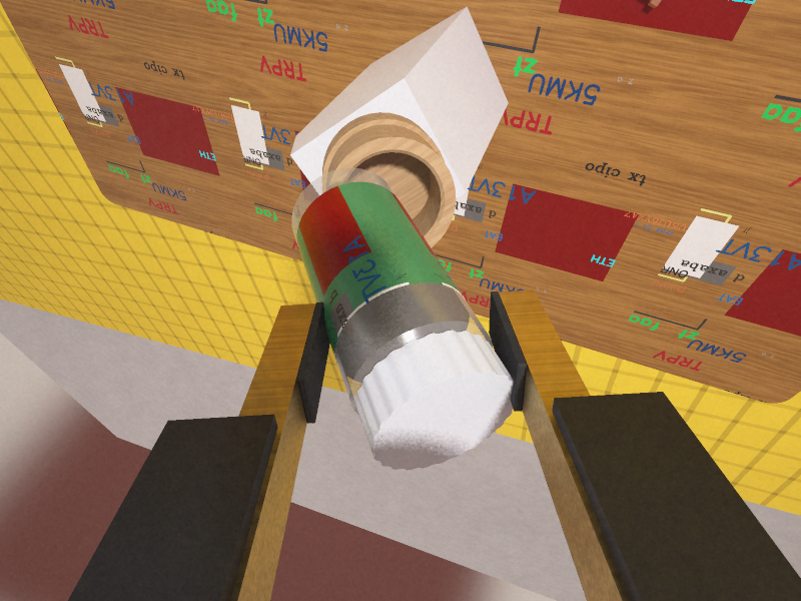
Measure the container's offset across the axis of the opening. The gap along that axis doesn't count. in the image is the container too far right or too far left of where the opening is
too far left

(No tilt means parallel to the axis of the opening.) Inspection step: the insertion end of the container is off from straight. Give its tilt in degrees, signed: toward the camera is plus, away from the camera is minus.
15°

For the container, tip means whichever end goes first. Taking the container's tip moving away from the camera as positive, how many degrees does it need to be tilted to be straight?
15°

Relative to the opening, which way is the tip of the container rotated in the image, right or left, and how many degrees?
Left, 10 degrees

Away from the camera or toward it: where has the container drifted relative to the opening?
Toward it
